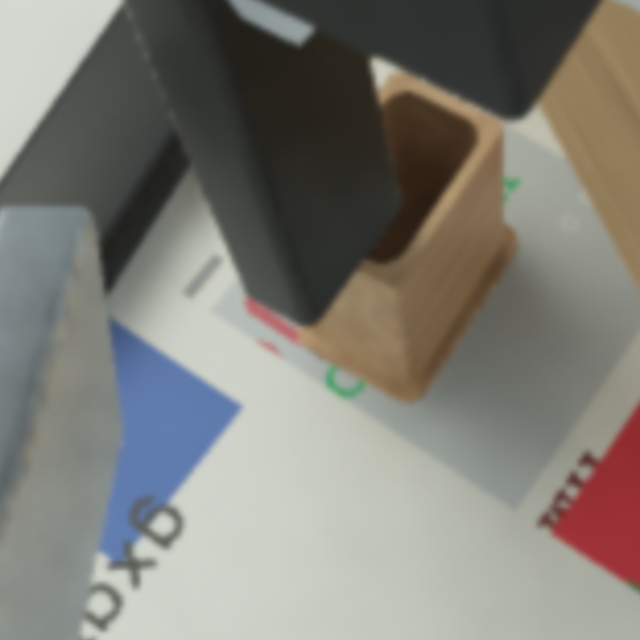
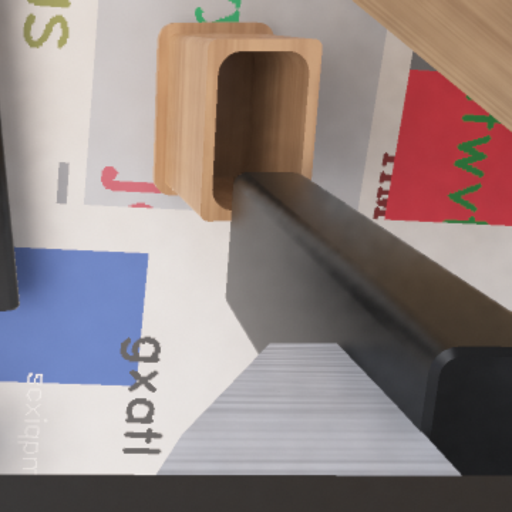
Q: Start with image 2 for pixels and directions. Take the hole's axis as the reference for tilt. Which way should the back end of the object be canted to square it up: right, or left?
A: It should be canted right.
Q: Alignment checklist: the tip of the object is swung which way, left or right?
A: right
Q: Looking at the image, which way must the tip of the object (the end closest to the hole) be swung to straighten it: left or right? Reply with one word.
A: left
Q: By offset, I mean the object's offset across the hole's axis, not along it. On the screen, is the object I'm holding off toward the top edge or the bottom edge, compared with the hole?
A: bottom
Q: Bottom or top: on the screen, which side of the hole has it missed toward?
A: bottom
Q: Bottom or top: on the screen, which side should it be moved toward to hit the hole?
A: top
